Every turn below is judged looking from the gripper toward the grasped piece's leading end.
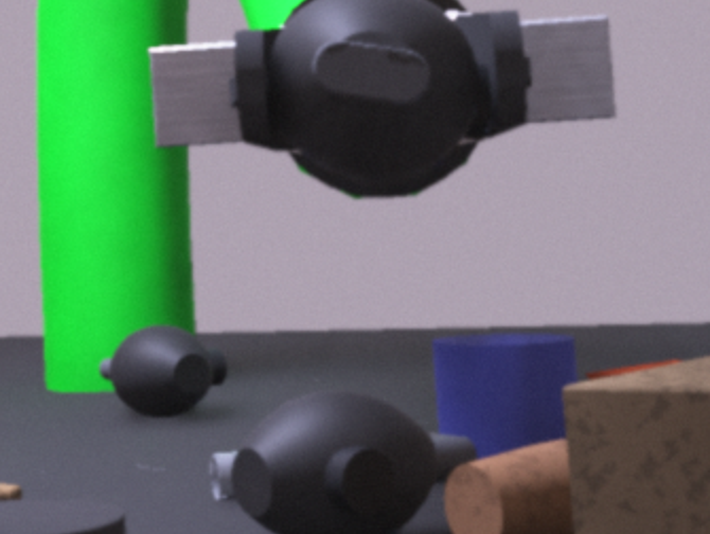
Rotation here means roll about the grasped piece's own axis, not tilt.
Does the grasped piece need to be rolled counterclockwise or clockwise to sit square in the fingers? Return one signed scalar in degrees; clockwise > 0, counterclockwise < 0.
13
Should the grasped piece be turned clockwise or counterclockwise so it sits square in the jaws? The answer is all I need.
Clockwise
